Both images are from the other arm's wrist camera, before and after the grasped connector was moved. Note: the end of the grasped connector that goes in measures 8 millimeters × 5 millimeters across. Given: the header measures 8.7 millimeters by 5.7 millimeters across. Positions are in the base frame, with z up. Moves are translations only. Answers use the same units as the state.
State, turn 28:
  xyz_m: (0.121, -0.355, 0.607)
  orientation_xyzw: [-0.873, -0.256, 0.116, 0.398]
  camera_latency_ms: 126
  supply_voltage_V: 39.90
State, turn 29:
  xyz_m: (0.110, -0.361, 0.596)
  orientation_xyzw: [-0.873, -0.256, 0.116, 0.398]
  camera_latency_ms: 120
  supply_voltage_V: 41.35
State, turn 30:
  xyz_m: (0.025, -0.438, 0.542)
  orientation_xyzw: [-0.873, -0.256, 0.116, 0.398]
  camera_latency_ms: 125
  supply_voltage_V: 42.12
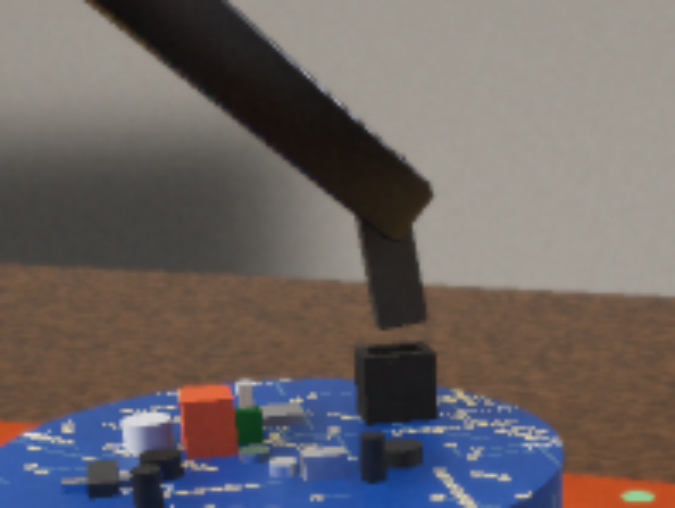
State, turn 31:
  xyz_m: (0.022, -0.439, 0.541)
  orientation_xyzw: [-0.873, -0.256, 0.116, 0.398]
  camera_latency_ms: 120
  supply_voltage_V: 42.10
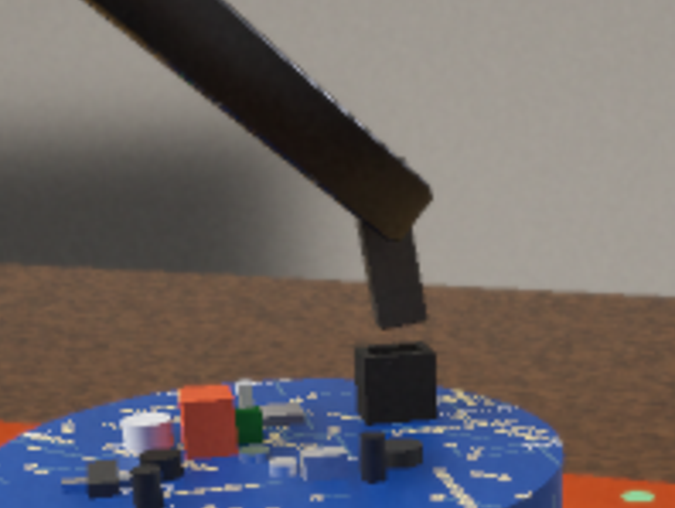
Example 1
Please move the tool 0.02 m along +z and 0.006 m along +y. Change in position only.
(0.000, 0.006, 0.020)
